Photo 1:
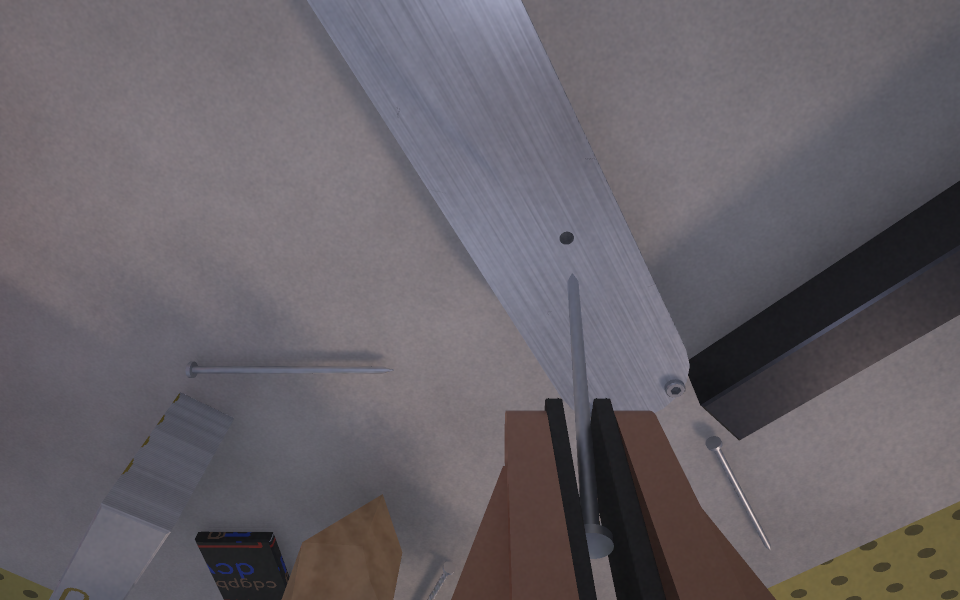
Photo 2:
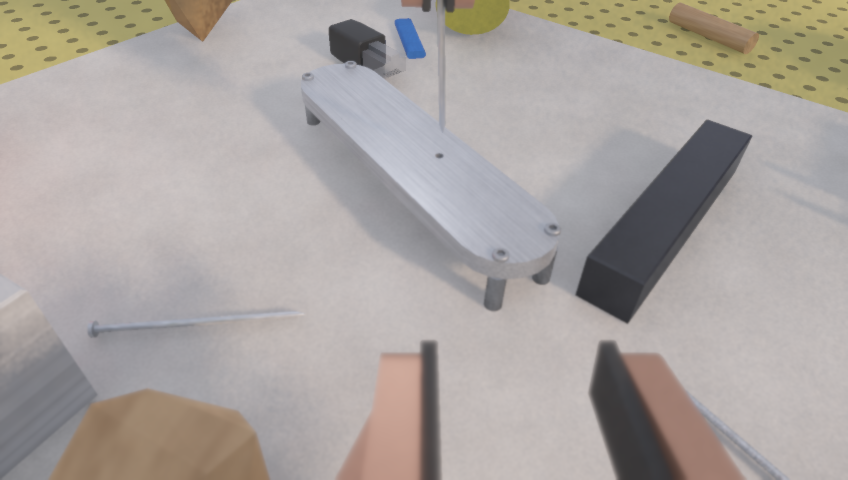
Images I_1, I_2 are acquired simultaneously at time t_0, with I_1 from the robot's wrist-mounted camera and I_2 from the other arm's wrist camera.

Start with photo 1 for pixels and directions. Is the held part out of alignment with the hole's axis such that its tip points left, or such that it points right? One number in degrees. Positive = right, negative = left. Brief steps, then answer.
Tip at (572, 274)
50 mm back along its center line: (590, 522)
If it were straight, that would be at (619, 519)
The difference has a component of 28.6 px left
At about 9.94 px/mm, that's 28.6 / 9.94 = 2.9 mm
Its tail end leans asin(2.9 / 50) = 3° that way, so its tip points right
=> +3
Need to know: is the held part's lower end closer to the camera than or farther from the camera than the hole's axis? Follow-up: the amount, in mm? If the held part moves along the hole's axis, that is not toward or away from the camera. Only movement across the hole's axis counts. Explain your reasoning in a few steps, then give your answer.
Photo 1: tip at (572, 274), hole at (566, 238)
Photo 2: tip at (442, 132), hole at (439, 155)
Let g be the gap along the axis, d the offset away from photo 1's camera, and s the offset to the right in photo 1
s ≈ -0.2 mm
In photo 1 it looks 6.3 mm out along the axis: 0.45 g + 0.89 d = 6.3
In photo 2 it looks 6.6 mm out along the axis: 0.82 g - 0.53 d + 0.21 s = 6.6
Solving: g = 9.6 mm, d = 2.2 mm
=> farther, 2.2 mm
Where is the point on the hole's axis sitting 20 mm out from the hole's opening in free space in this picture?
(577, 295)
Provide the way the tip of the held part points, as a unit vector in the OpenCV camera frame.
[0.09, -0.54, 0.84]
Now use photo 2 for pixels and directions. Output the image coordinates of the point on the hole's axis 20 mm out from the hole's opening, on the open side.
(442, 95)
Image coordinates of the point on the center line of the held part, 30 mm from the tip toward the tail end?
(441, 31)
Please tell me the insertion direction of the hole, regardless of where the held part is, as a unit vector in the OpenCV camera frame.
[-0.02, 0.73, 0.68]
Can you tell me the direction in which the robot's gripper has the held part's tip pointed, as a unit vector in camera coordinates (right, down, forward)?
[0.03, 0.72, 0.70]
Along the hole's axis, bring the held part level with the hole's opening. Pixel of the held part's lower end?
(441, 159)
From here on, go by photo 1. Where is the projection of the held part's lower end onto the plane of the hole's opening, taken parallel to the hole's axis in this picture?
(567, 248)
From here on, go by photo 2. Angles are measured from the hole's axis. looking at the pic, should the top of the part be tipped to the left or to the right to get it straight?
right
